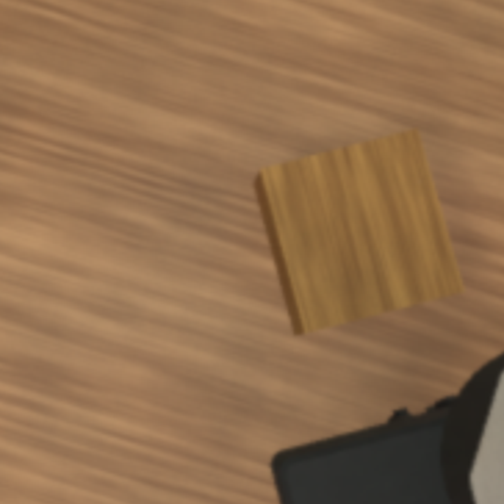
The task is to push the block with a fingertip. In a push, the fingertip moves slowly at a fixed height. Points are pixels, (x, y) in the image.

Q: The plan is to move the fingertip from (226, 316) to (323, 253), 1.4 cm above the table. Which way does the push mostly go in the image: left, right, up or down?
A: right

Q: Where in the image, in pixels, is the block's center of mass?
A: (354, 235)

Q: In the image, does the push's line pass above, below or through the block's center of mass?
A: Through it

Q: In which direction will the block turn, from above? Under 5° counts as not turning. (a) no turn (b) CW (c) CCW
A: a
